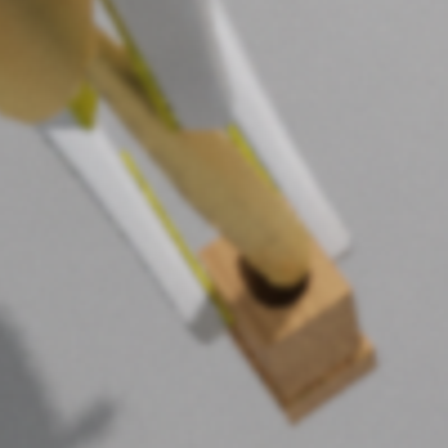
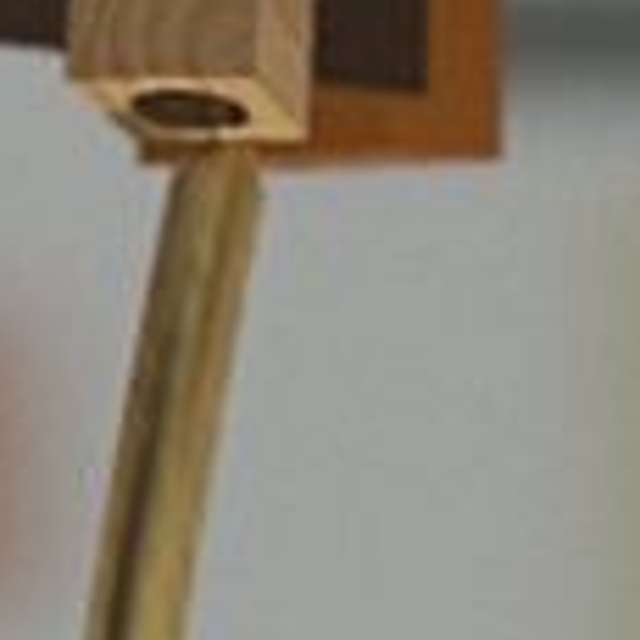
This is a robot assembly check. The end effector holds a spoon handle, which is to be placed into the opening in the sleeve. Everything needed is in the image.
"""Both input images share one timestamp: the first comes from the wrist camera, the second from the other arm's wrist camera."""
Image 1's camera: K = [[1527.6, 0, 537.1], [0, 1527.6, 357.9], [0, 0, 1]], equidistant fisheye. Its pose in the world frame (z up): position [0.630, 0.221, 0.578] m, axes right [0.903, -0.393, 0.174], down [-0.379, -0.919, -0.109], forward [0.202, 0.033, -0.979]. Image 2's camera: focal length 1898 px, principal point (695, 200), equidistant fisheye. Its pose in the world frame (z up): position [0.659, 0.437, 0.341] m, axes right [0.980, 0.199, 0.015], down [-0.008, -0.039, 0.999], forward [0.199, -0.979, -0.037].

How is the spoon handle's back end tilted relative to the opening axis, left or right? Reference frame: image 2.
left
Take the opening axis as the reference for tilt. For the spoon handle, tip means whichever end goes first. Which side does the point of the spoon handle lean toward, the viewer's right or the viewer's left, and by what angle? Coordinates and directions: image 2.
The viewer's right, 9°
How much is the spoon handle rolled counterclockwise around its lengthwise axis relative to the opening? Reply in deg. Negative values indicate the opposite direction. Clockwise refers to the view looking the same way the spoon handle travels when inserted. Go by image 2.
-38
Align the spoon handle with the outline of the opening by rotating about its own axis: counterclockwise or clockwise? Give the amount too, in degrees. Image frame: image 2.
counterclockwise, 38 deg
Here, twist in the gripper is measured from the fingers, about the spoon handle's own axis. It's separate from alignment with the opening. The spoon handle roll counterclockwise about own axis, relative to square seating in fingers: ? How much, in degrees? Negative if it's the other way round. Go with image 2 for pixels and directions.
0
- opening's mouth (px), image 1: (273, 270)
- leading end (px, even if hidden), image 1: (292, 257)
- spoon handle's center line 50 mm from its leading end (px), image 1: (209, 172)
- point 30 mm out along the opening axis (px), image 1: (251, 207)
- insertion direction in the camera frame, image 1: [-0.06, 0.26, 0.97]
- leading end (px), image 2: (226, 145)
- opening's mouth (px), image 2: (189, 110)
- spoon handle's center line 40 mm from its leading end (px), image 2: (144, 574)
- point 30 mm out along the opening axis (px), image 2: (173, 433)
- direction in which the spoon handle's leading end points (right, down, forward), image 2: [0.15, -0.96, 0.22]
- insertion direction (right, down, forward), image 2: [0.00, -0.98, 0.22]
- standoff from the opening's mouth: 3.2 mm
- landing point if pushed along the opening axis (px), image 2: (228, 112)
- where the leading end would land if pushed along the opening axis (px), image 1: (293, 263)
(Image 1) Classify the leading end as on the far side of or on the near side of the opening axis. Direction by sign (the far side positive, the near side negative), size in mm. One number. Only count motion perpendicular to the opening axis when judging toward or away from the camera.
+0.1
